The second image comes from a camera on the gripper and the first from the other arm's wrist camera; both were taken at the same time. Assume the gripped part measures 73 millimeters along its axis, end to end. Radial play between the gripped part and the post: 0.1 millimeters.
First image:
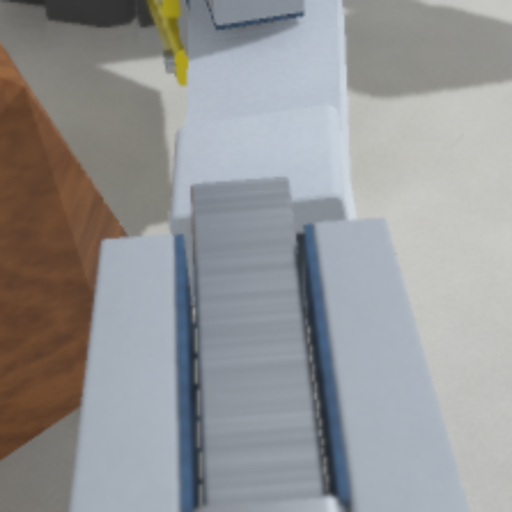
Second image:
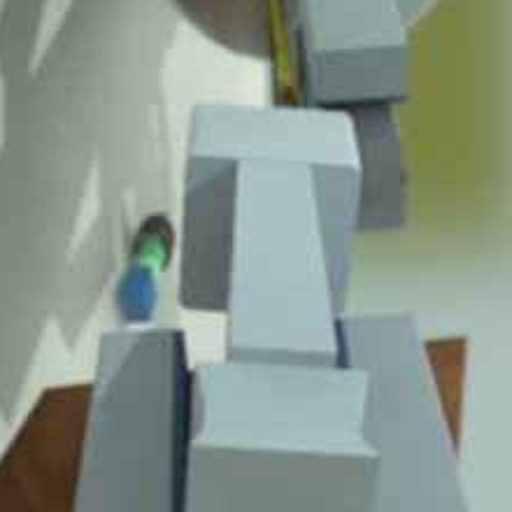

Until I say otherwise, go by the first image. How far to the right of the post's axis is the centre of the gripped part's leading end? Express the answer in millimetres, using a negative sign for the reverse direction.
2.5

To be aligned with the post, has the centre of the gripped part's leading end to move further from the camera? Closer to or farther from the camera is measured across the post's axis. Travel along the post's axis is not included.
no

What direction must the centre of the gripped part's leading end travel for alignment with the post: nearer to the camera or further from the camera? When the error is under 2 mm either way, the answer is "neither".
nearer
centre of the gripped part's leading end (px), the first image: x=269, y=271

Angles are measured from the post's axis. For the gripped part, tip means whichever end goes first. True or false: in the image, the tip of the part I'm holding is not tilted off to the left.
False

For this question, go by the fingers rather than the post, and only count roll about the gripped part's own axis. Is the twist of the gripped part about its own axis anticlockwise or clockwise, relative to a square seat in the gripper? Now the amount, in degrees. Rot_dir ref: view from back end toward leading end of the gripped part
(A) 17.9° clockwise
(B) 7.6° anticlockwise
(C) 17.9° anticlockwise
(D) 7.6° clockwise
D
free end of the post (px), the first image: x=242, y=217

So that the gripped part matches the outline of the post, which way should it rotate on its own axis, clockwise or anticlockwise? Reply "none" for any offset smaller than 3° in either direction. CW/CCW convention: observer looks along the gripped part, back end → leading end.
anticlockwise

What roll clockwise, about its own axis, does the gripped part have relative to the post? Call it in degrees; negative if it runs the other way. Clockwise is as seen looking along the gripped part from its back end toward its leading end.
7.6
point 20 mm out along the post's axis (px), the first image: x=233, y=105
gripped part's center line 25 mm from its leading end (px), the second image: x=267, y=271
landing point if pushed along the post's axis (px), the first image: x=272, y=300

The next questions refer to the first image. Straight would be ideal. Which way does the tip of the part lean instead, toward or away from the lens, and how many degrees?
Toward the lens, 1.6°
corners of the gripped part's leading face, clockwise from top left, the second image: x=191, y=100, x=352, y=112, x=334, y=256, x=183, y=246
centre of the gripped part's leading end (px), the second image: x=265, y=181
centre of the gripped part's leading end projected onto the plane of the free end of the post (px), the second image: x=264, y=164
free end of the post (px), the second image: x=362, y=176
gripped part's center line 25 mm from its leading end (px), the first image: x=268, y=143
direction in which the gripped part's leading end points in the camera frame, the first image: [0.00, 0.69, -0.73]

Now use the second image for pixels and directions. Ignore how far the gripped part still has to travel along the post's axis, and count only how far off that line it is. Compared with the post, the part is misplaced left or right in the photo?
Left
